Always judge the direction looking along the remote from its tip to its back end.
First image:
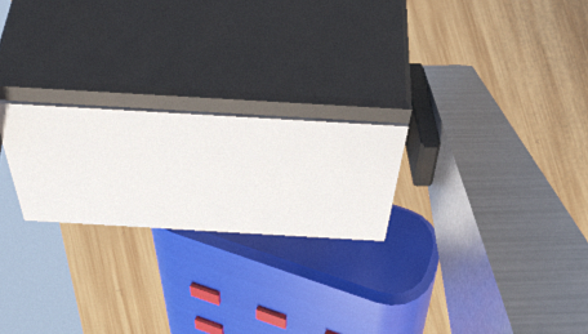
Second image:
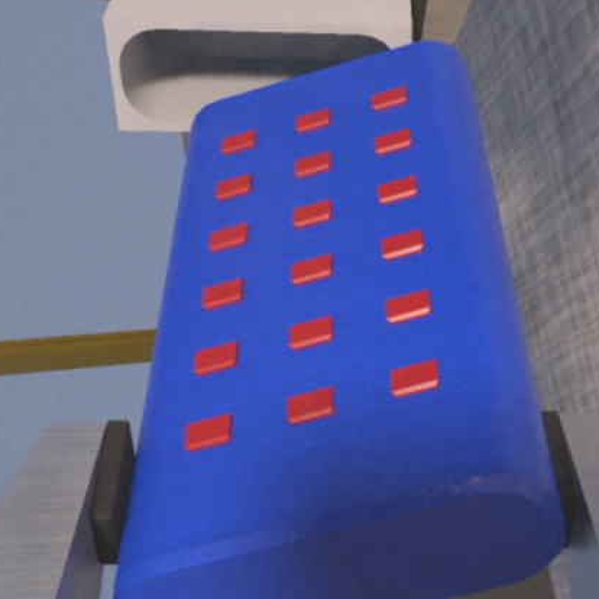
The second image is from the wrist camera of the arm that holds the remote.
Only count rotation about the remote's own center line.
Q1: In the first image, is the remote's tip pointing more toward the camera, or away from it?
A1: Toward
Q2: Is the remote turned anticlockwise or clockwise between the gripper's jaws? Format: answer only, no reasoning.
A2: Clockwise
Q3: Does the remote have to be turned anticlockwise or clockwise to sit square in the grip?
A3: Anticlockwise
